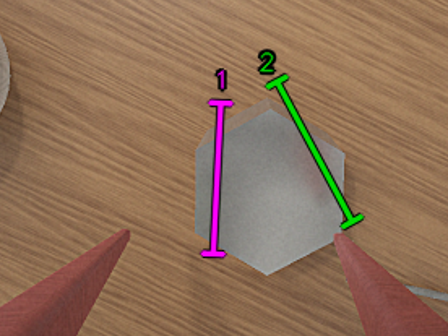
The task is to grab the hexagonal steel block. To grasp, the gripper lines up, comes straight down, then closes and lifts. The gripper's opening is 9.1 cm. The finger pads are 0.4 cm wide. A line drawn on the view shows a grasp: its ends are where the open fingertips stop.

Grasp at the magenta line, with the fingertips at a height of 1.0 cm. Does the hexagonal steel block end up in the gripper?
No
